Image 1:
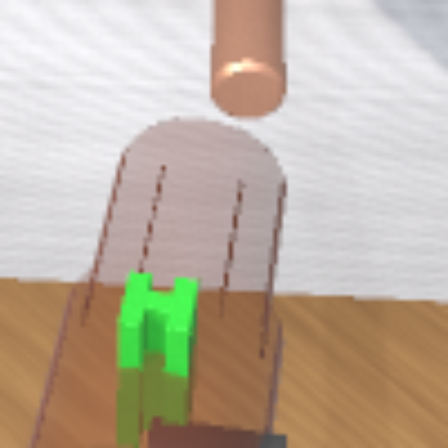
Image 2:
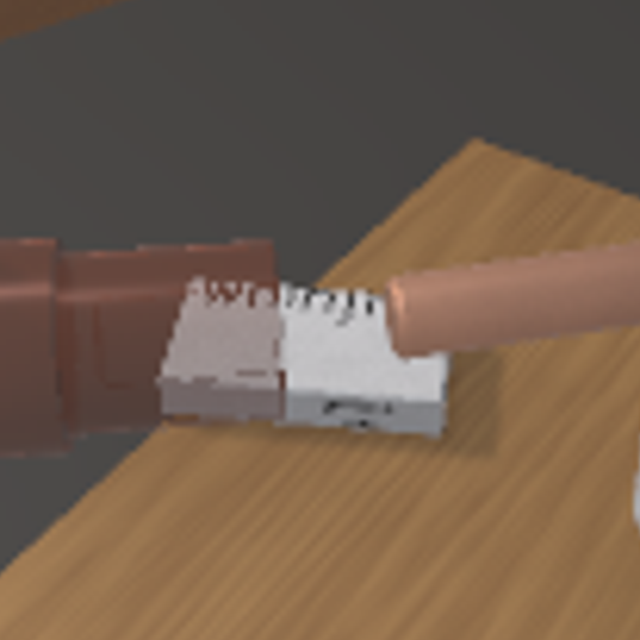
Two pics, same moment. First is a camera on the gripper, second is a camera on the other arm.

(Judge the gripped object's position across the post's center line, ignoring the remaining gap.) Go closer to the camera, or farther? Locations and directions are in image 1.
Closer.

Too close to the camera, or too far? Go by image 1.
Too far.

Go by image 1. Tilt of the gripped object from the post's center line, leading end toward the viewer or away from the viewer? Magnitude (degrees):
0 degrees

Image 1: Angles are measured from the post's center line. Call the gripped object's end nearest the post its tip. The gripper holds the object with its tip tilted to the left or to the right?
The tip is tilted to the right.
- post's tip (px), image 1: (247, 94)
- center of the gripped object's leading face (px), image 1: (201, 181)
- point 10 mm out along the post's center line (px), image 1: (247, 151)
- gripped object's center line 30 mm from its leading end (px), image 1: (163, 382)
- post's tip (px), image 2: (391, 319)
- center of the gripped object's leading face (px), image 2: (279, 329)
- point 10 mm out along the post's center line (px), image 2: (298, 332)
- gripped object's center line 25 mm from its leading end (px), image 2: (46, 346)
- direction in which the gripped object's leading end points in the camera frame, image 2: [0.99, -0.06, 0.10]
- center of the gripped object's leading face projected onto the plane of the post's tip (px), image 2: (380, 315)
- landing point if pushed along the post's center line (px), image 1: (204, 115)
